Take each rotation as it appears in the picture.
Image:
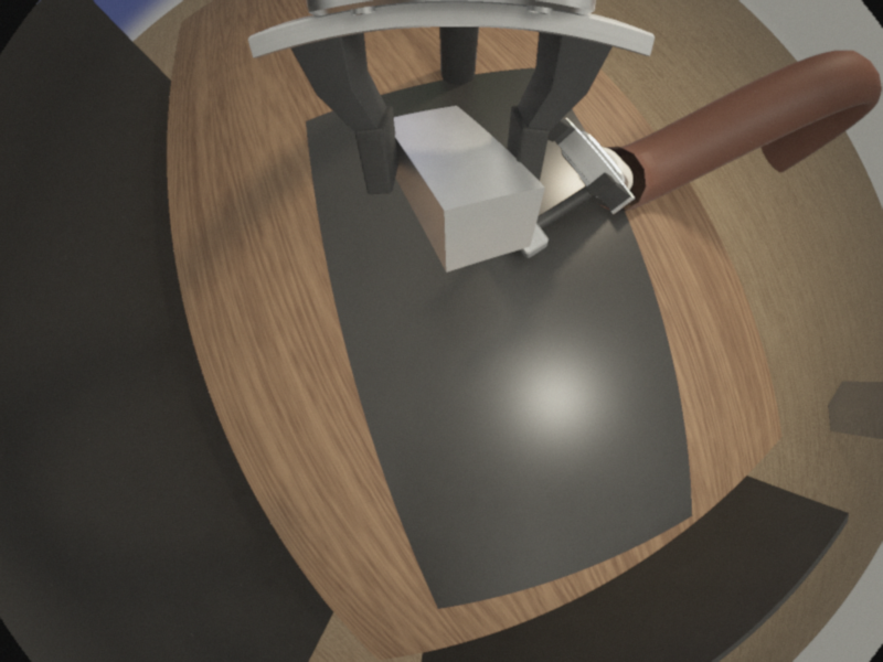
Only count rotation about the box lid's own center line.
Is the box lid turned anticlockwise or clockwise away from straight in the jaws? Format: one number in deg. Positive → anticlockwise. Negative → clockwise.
22.5
